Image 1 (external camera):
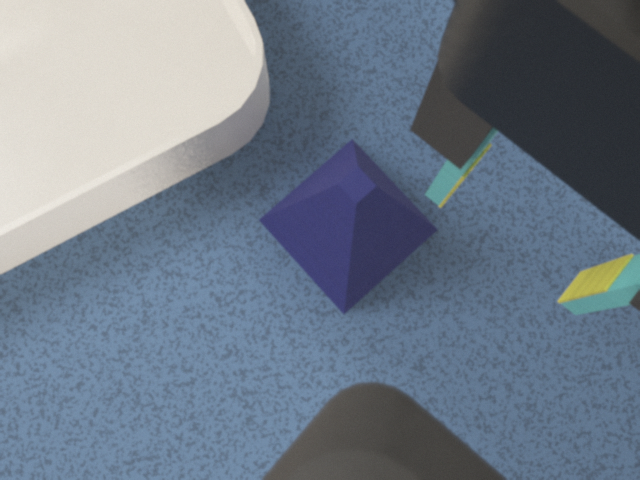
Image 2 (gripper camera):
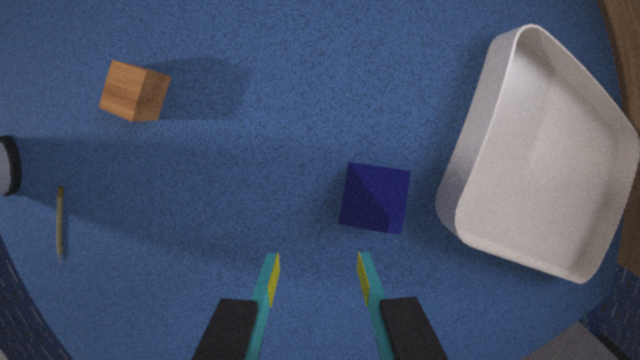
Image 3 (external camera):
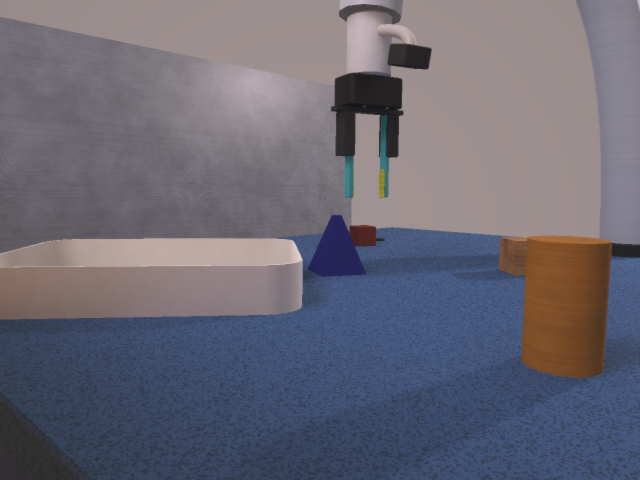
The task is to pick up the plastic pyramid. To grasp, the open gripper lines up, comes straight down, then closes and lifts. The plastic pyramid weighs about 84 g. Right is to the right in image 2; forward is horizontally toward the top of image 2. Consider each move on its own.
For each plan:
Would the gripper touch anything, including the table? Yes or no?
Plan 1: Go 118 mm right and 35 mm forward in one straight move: No
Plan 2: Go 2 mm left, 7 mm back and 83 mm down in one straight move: Yes
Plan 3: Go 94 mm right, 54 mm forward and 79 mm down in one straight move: Yes
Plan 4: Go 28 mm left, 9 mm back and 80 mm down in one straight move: No
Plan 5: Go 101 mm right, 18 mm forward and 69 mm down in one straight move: Yes
